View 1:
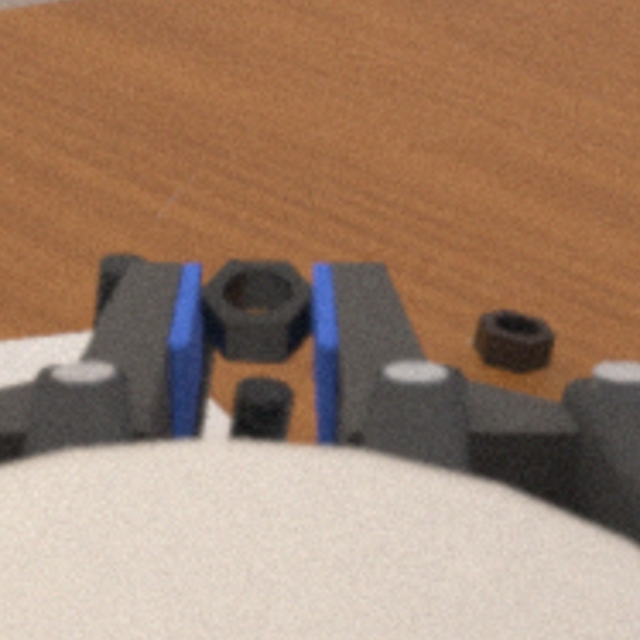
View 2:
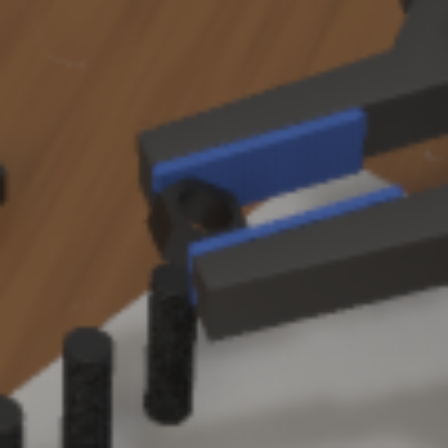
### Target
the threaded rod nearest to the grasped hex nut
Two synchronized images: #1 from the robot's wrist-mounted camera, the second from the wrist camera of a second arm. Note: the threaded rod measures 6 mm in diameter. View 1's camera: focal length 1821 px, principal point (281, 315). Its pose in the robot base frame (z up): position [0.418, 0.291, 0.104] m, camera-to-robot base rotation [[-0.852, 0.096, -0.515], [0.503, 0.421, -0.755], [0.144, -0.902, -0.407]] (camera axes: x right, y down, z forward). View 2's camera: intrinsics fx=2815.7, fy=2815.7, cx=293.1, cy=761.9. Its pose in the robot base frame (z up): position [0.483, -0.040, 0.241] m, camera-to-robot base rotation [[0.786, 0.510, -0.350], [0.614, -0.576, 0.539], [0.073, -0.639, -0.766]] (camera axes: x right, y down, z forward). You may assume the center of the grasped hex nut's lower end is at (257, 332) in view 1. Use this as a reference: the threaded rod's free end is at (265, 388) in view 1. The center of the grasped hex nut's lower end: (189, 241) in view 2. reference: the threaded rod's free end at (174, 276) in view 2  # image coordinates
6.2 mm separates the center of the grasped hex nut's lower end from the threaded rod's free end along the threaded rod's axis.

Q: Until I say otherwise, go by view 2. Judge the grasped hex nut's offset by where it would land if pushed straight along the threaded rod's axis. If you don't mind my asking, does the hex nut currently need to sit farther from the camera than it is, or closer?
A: farther
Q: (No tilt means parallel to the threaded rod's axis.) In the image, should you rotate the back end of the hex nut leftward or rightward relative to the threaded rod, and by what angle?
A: Leftward, 16.6°
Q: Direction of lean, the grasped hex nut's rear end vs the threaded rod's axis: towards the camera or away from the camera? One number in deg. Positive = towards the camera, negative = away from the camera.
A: 2.1
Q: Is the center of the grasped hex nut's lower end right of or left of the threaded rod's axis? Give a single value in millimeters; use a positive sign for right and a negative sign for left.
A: 1.5
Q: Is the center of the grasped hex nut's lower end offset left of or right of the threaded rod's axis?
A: right
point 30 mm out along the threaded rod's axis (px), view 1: (312, 95)
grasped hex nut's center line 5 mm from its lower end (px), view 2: (204, 210)
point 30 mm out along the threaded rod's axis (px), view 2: (186, 62)
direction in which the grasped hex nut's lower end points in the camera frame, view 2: [-0.35, 0.57, 0.74]
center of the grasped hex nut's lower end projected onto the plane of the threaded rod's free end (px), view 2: (187, 284)
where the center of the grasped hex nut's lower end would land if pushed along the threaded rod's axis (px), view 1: (248, 390)
